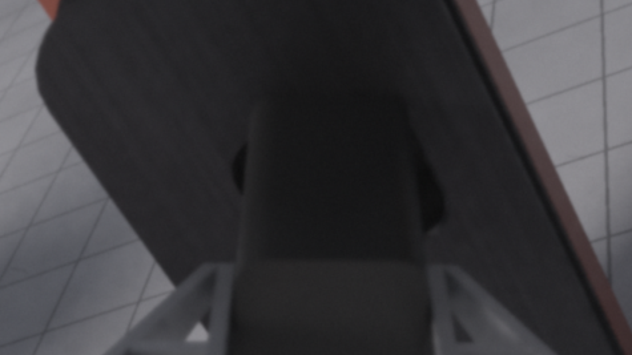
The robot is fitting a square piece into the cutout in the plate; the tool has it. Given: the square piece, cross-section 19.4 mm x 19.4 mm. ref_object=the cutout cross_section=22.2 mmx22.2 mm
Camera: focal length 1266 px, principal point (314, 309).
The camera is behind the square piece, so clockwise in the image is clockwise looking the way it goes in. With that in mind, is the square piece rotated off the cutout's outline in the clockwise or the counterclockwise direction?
It's rotated off in the clockwise direction.

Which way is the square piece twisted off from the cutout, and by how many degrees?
Clockwise, 28°

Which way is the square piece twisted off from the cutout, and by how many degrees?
Clockwise, 28°

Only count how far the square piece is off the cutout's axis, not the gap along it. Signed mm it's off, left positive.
2 mm

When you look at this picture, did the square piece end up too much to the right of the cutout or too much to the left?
left

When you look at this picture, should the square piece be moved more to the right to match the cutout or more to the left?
right

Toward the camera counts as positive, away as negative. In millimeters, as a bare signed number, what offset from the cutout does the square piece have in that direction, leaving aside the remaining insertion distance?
4

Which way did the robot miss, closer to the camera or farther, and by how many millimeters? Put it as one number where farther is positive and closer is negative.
-4 mm

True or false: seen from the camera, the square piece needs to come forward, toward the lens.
False
